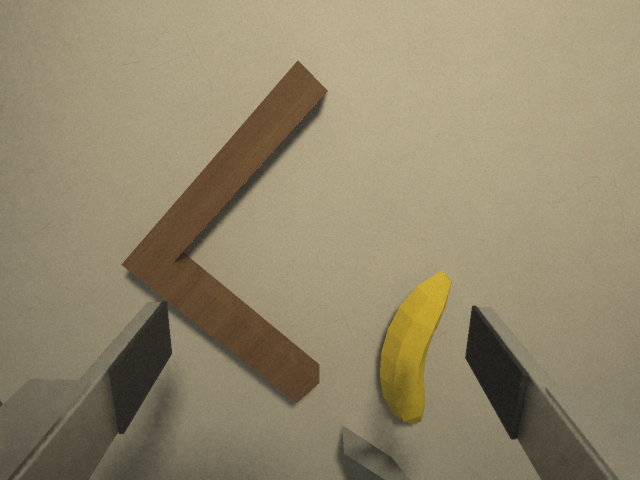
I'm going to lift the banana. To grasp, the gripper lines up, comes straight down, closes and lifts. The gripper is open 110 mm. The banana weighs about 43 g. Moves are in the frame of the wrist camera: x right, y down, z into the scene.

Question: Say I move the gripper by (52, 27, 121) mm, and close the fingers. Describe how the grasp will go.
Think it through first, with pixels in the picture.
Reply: Open fingertips: (314, 330) and (483, 333)
Their height above the table: 3 mm
Way in: clear.
The fingers overlap it by 21 mm from their tips.
Width at the pads: 30 mm
Once gripped, the pads press on it head-on.
Weight: about 43 g
Center of mass: (410, 355), 13 mm horizontally from the middle of where it's gripped
The pads can hold that.
Answer: It's held firmly, and lifts cleanly.
